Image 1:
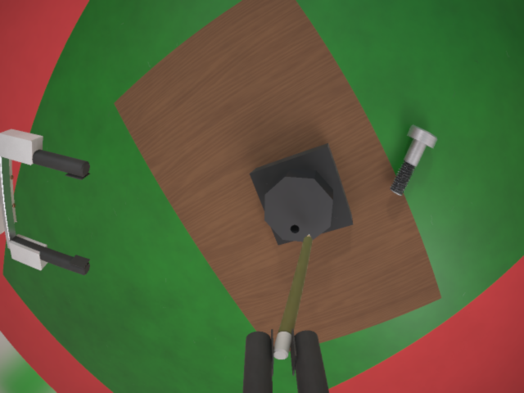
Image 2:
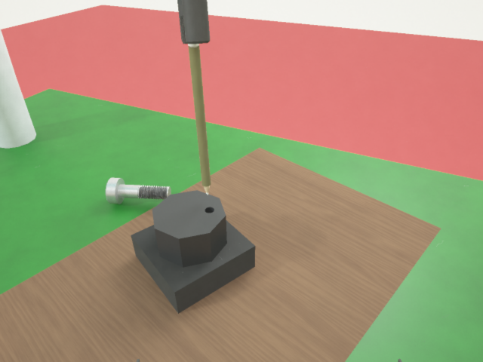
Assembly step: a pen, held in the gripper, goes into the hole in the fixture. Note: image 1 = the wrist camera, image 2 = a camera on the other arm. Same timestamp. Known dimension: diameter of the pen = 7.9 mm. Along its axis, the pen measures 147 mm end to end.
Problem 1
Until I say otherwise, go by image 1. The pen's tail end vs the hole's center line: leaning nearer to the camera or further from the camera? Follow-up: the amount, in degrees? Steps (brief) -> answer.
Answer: If it were straight, the pen would be seen about 25° from end-on
It's seen about 24° from end-on
Its tail end leans 25 - 24 = 1° nearer to the camera, so its leading end points further from the camera
Answer: 1° nearer
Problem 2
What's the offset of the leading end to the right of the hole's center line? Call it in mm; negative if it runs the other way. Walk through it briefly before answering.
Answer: Leading end at (309,234), hole at (294,229)
Gap along the axis ≈ 6.4 mm
Pushed straight in, it lands at (309,231)
Its miss has a component of 15.2 px to the right
Scale that way ≈ 1.08 px/mm
Offset = 15.2 / 1.08 = 14.1 mm
Answer: 14.1
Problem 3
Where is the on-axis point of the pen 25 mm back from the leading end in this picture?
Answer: (306,246)
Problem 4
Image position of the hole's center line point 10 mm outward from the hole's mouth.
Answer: (293,233)
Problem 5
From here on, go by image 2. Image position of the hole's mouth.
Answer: (209,210)
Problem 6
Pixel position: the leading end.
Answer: (207,194)
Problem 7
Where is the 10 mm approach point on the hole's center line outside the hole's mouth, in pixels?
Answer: (208,201)
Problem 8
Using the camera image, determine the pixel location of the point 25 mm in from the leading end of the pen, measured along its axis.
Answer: (205,172)
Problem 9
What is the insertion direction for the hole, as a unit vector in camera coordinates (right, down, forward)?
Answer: [0.01, 0.82, 0.58]
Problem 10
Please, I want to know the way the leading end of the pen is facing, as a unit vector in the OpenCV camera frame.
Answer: [0.02, 0.81, 0.58]
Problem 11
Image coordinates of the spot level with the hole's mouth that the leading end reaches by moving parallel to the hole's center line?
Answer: (207,200)
